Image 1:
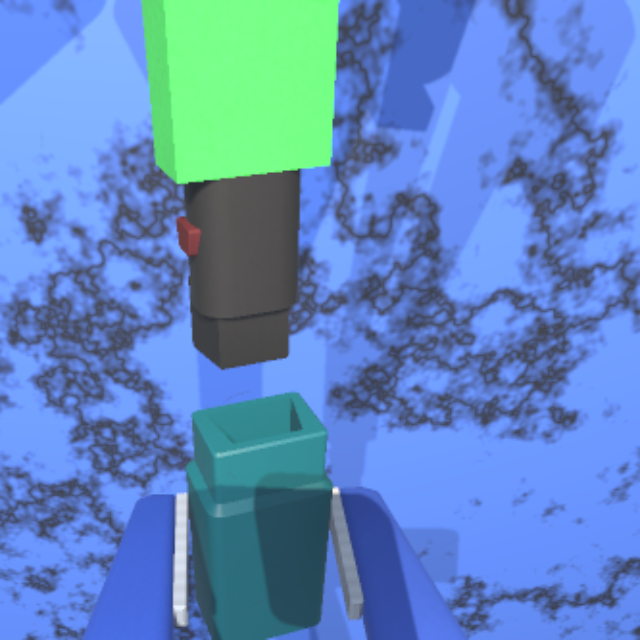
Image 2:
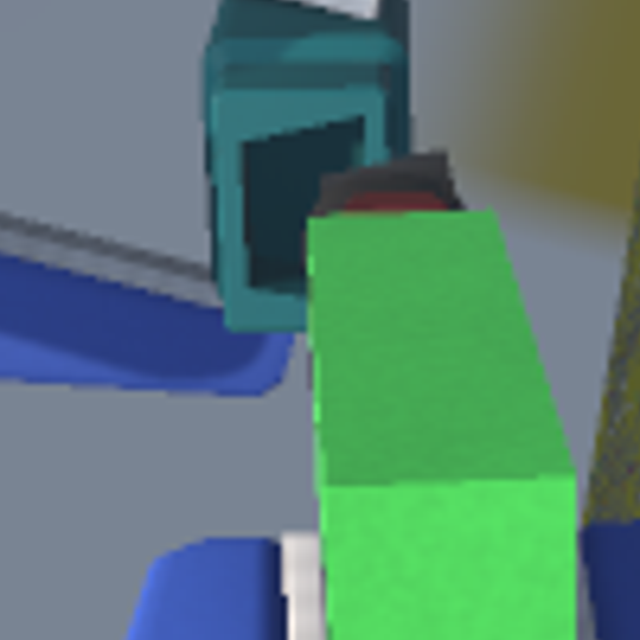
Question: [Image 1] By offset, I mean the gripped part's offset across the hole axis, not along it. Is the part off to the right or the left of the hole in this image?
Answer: The left

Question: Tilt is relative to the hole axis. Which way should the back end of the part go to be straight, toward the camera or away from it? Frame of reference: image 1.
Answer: Toward the camera, by 3°.

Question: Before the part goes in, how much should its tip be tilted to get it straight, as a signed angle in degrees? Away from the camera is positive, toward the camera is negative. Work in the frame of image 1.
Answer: +3°

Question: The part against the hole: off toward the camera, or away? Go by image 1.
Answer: away

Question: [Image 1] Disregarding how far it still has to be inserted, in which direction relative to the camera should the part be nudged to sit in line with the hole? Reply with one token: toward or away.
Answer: toward

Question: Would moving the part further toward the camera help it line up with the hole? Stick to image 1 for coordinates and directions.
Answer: Yes
